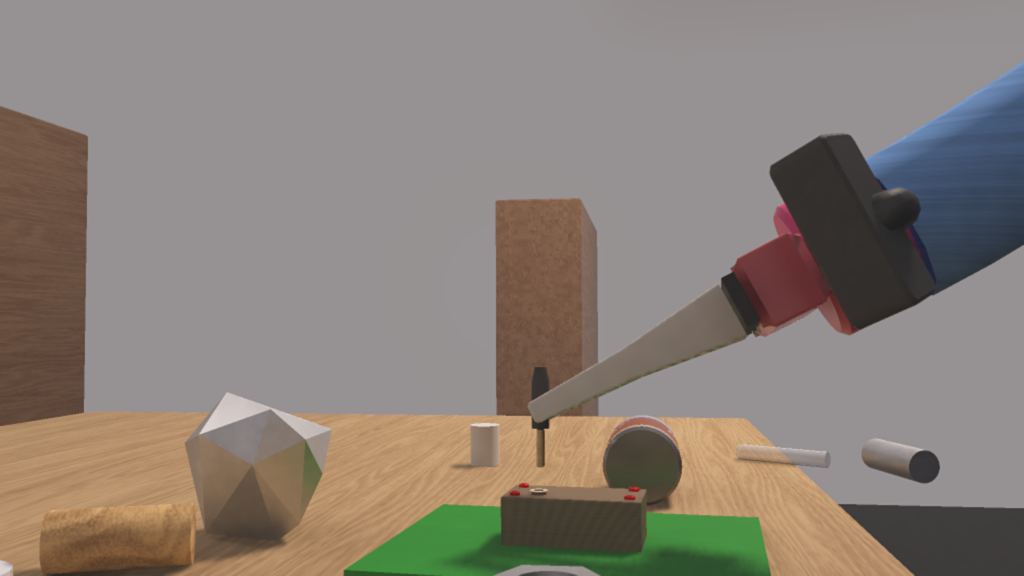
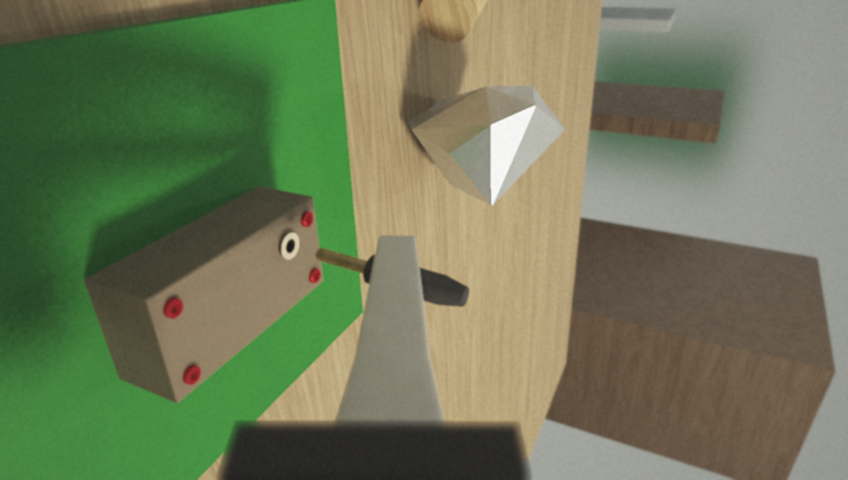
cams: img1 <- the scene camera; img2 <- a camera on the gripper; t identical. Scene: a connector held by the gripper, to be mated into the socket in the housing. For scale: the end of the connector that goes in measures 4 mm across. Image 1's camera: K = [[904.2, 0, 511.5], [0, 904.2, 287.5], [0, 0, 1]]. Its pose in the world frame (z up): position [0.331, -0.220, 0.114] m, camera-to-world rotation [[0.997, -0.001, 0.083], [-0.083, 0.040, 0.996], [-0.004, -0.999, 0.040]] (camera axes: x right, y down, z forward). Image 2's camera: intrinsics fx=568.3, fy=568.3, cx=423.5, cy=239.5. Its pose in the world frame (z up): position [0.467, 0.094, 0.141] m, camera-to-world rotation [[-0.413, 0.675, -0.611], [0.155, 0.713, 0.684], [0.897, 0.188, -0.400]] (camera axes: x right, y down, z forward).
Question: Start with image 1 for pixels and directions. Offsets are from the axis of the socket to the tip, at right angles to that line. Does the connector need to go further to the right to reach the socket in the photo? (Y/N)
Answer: N
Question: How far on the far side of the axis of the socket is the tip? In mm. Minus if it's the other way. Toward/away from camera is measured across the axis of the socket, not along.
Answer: -1
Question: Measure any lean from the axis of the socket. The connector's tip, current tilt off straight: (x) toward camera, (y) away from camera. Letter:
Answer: x
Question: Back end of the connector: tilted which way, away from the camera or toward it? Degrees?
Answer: Away from the camera, 3°
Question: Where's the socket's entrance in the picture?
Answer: [538, 490]
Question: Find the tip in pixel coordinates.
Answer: [540, 467]
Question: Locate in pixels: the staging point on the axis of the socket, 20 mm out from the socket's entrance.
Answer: [538, 447]
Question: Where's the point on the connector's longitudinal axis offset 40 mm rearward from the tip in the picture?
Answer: [540, 381]
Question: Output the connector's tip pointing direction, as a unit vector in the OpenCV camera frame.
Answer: [0.00, 0.99, -0.10]
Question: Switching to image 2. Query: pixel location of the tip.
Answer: [318, 253]
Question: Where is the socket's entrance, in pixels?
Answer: [290, 246]
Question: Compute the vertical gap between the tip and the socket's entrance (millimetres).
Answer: 11 mm
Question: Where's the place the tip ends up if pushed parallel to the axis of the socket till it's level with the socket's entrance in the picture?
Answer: [288, 246]
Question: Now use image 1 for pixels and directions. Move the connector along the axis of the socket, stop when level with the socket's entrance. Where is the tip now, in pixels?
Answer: [540, 490]
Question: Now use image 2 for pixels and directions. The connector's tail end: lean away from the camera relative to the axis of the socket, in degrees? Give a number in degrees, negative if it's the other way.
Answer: 2
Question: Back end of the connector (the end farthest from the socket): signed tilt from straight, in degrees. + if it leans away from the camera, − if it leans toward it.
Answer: 2°
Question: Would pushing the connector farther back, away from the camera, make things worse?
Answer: No
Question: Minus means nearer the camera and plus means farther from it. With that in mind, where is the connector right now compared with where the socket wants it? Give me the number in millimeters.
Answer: -1 mm
